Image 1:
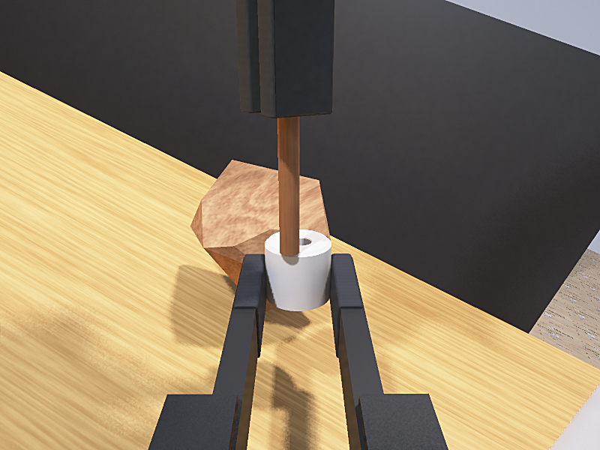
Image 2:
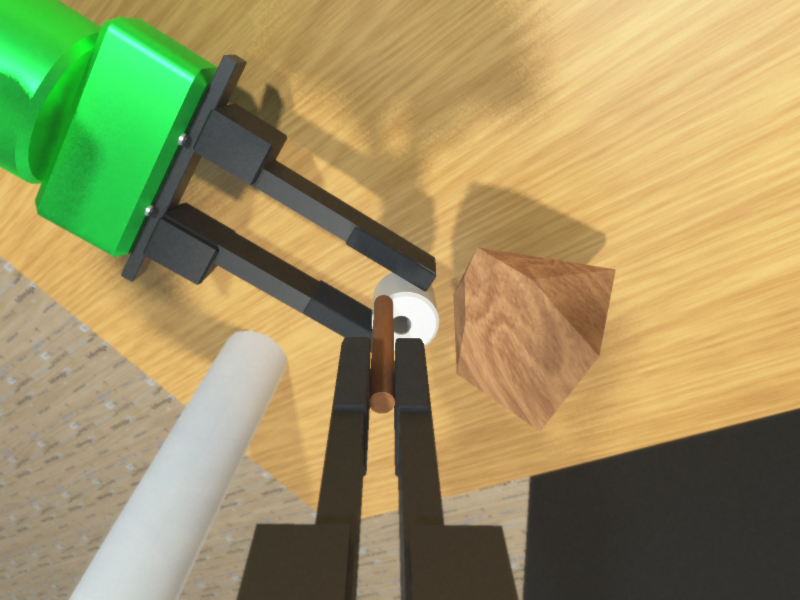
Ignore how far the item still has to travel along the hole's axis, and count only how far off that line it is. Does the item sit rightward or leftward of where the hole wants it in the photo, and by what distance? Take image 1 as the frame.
Leftward, 5 mm
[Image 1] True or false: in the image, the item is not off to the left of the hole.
False
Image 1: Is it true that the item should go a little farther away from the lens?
Yes
